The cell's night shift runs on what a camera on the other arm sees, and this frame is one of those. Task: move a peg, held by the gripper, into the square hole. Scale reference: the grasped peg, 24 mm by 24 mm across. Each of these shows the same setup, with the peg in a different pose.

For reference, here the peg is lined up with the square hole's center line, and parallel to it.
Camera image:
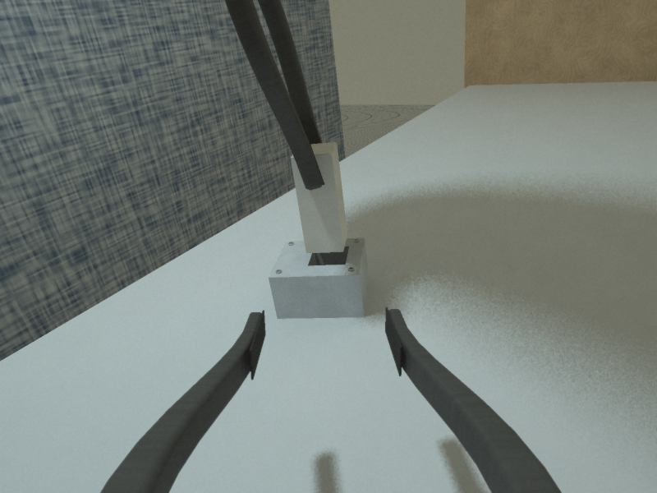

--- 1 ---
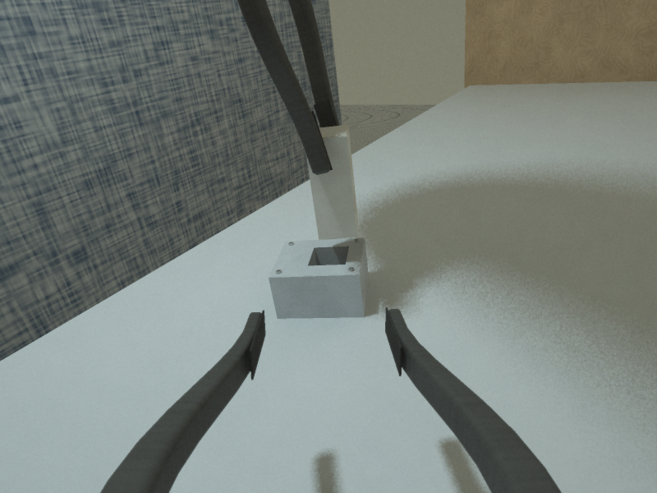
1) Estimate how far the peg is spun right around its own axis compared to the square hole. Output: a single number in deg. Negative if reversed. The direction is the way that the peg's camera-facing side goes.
4
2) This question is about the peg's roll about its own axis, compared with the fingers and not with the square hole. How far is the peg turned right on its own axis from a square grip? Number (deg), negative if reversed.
14
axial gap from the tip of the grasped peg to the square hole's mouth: 18.2 mm
